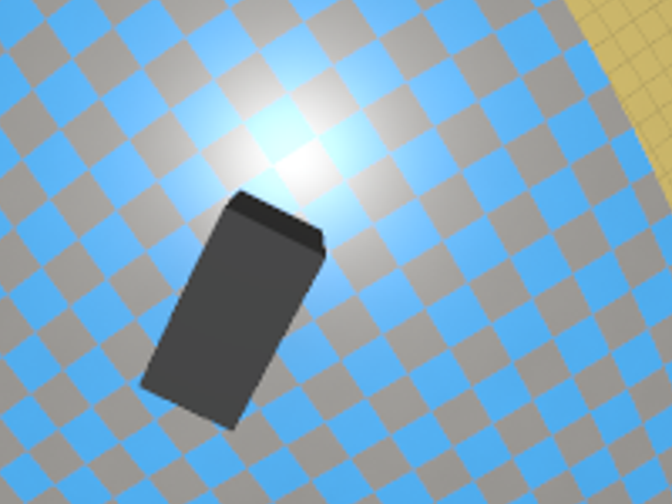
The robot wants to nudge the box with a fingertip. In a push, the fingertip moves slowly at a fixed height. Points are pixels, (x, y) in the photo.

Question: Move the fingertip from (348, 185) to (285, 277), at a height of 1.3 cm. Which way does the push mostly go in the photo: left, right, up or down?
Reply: down

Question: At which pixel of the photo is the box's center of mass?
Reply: (236, 302)

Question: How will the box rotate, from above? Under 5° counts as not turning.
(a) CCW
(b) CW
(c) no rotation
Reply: b
